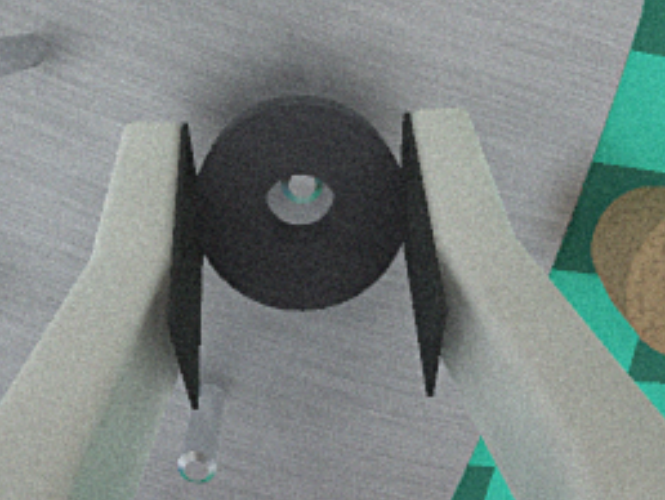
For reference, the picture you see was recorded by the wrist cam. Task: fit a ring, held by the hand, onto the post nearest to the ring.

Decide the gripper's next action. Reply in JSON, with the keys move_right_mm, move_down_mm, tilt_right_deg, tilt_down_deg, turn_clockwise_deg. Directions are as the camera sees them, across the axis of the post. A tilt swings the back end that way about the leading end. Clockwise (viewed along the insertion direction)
{"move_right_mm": 0.4, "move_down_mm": -1.1, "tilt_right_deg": 0, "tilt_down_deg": 0, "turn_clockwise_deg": 0}
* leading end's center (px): (299, 192)
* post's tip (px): (302, 185)
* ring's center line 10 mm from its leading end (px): (300, 208)
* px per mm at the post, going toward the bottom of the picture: 6.4
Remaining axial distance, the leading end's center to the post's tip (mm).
Hard to tell when looking along the axis: roughly 0 to 13 mm. A side view would settle it.
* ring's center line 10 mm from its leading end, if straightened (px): (300, 208)
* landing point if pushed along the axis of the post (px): (299, 192)
